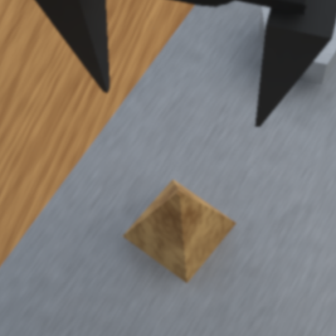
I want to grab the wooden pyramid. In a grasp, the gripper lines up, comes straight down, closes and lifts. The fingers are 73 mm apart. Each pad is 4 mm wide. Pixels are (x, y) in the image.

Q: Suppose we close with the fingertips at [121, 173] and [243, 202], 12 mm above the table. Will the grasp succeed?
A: No
